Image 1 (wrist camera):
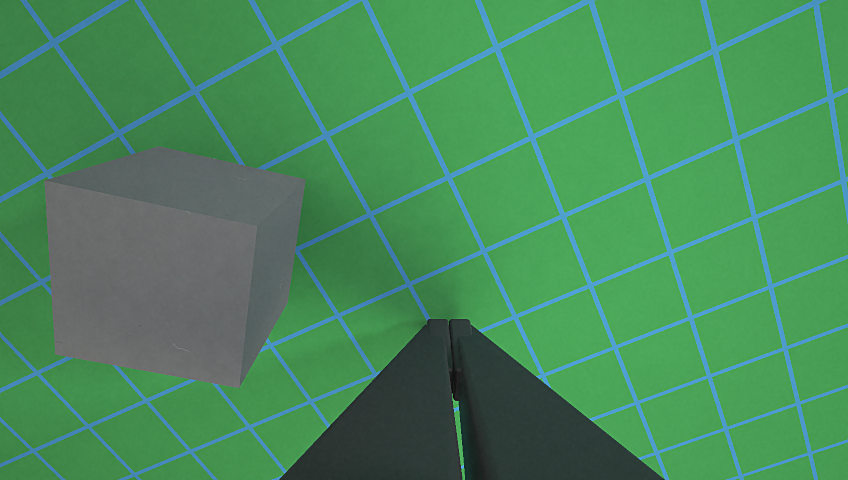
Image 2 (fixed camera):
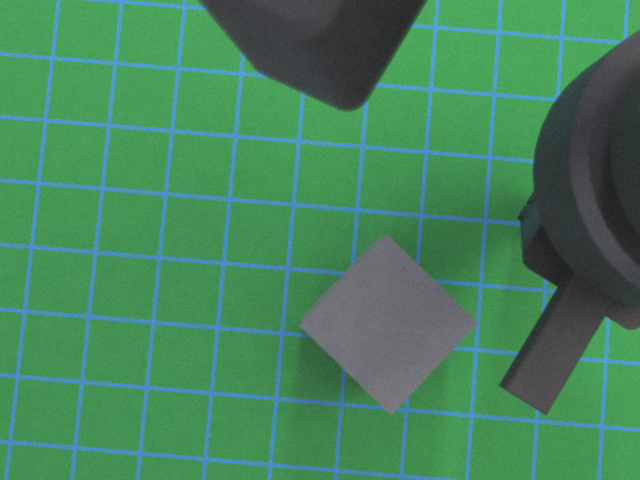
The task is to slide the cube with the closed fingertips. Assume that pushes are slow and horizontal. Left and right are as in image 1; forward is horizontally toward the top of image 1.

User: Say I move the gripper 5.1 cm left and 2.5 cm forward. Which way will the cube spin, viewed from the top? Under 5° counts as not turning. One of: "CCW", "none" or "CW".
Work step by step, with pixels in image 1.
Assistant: The push goes from (448, 332) to (264, 255).
In image 1, it goes mostly left.
The center of mass is at (195, 256). Projected to the push's height, it's at (219, 236).
The push's line passes through the center of mass.
Pushing left, through the center of mass, slides it with almost no turn.
Answer: none

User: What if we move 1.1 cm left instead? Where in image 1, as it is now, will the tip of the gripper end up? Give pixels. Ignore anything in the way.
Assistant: (408, 332)

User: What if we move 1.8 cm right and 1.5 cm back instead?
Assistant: (507, 375)

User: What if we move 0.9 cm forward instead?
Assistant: (448, 304)

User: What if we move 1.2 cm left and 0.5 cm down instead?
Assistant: (409, 323)

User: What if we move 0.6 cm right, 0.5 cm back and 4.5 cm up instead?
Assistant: (489, 473)
